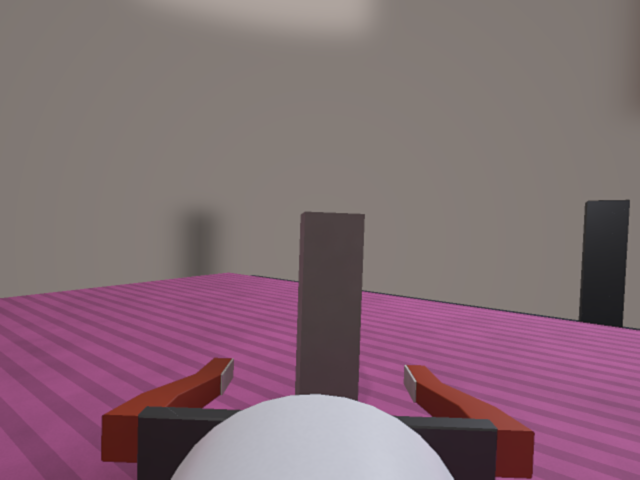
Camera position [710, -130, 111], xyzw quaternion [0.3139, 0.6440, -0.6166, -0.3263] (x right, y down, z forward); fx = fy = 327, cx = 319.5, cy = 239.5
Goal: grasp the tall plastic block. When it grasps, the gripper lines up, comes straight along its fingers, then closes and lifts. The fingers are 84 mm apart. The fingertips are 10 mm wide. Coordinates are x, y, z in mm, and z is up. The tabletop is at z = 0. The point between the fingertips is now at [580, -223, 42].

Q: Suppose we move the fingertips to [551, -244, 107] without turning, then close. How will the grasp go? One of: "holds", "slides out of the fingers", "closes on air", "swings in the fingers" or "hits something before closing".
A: holds
